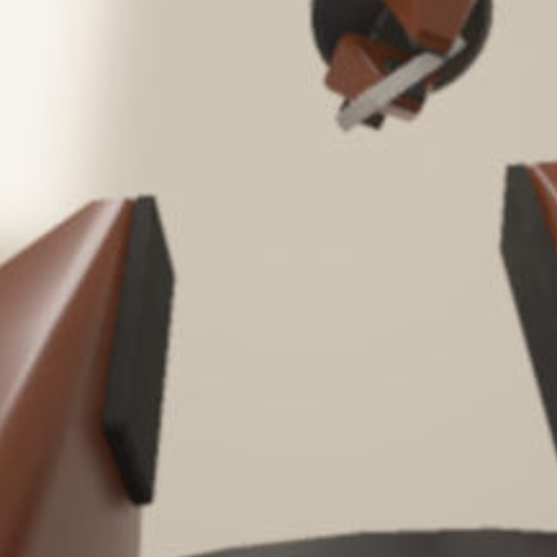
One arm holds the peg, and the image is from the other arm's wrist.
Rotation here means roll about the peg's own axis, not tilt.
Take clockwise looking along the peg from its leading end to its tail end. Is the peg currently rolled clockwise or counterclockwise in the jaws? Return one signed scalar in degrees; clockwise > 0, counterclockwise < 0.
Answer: +25
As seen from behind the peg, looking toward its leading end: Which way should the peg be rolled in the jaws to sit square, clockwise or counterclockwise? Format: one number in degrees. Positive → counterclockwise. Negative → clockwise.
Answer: -25
